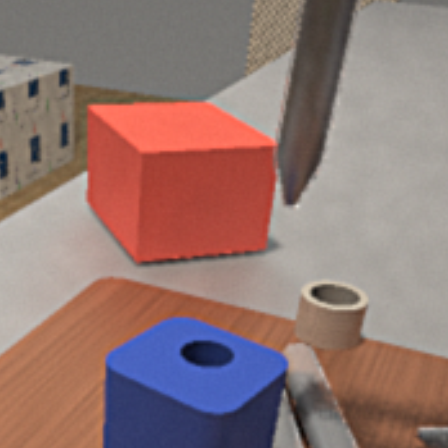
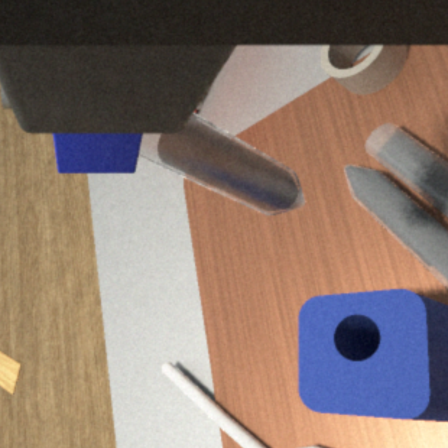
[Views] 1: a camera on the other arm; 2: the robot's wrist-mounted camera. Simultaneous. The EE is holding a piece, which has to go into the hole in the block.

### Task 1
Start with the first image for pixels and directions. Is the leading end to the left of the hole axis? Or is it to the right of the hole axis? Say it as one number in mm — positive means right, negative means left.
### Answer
+16.6

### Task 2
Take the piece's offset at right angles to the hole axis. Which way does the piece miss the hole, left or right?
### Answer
right
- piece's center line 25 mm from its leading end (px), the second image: (251, 178)
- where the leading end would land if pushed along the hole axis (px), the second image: (354, 228)
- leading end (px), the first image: (289, 206)

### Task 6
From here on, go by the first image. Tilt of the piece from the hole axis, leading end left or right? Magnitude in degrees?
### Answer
1.6° left

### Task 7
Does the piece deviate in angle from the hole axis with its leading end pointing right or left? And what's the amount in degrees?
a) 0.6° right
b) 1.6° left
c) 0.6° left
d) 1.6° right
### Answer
b
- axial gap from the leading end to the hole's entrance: 32.9 mm
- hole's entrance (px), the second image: (356, 337)
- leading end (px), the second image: (299, 203)
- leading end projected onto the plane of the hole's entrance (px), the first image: (271, 309)
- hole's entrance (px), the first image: (206, 353)
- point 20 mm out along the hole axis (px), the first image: (214, 287)
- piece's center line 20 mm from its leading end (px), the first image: (303, 134)

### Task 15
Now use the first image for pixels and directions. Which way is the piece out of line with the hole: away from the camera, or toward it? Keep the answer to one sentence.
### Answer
It is out of line away from the camera.

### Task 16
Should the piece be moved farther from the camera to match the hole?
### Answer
No
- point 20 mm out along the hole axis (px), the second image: (323, 330)
